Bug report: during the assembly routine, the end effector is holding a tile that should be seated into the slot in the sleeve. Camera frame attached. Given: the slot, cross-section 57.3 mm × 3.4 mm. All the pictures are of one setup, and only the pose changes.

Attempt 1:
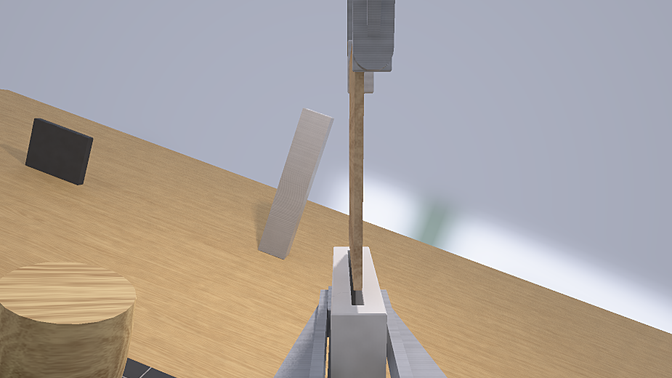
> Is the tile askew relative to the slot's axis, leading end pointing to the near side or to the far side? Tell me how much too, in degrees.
0 degrees
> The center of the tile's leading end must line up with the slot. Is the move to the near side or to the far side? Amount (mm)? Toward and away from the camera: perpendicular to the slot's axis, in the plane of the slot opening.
0.0 mm
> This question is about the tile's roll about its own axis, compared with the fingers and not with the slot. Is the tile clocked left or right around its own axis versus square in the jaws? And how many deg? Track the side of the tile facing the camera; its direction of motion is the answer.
0 degrees
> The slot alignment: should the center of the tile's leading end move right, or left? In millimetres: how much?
0.0 mm
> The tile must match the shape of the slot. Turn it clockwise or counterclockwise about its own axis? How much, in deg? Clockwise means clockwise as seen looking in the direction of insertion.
0 degrees

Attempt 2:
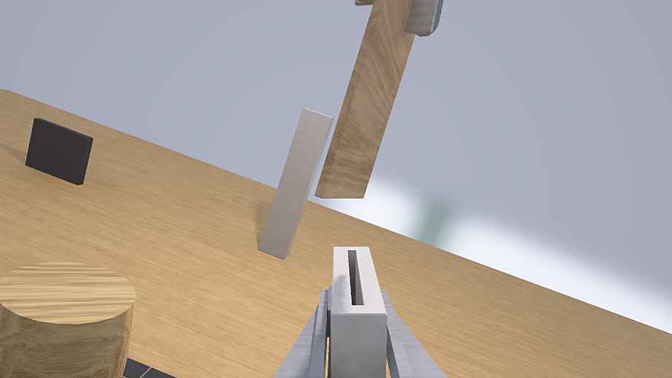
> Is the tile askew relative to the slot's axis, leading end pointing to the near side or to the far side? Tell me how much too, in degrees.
4 degrees to the near side
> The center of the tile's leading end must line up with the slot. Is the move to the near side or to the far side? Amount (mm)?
0.2 mm to the near side
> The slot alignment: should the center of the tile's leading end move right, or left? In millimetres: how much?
3.8 mm right
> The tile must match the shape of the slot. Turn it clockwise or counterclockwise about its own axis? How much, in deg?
16 degrees counterclockwise

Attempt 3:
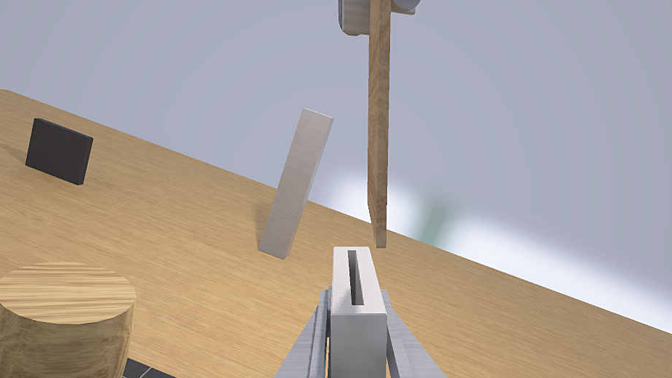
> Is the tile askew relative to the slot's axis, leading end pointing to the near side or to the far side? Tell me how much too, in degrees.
2 degrees to the far side
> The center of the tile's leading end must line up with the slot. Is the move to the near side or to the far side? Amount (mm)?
13.2 mm to the far side
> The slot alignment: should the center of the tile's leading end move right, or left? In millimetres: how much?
6.5 mm left
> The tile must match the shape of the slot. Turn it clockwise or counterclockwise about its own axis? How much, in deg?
2 degrees counterclockwise

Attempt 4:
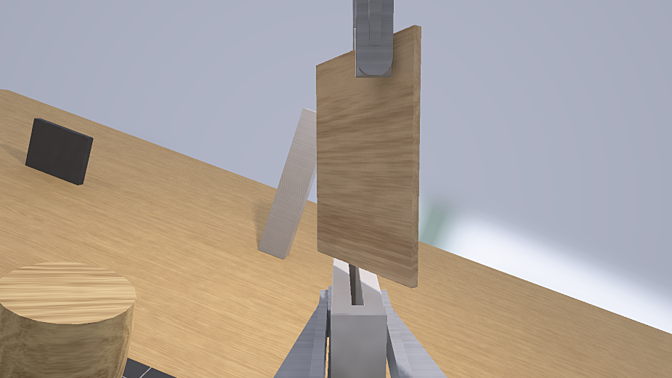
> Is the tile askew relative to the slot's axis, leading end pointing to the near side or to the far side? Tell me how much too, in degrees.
3 degrees to the near side
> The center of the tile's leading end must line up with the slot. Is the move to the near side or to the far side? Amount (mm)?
3.8 mm to the far side
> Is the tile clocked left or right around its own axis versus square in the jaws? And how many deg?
31 degrees right
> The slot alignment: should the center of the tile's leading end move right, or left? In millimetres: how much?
1.7 mm left
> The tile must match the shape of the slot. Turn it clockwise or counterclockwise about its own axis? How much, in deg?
31 degrees clockwise

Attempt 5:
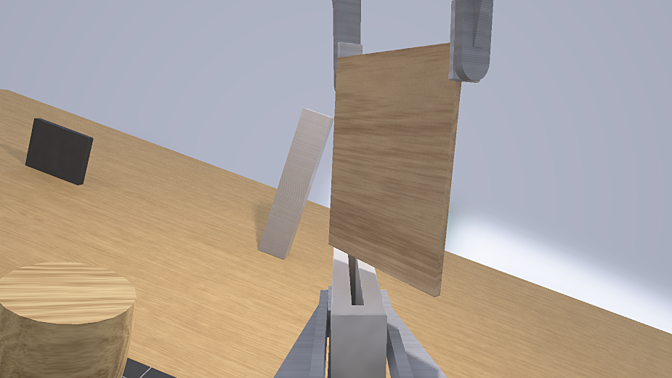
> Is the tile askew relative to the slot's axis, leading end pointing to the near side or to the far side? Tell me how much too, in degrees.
3 degrees to the far side
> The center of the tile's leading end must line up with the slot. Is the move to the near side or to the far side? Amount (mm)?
0.6 mm to the near side
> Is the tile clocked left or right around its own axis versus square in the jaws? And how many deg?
5 degrees right
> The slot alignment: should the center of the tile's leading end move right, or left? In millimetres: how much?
7.5 mm left
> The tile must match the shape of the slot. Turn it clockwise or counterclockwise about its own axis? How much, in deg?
35 degrees clockwise
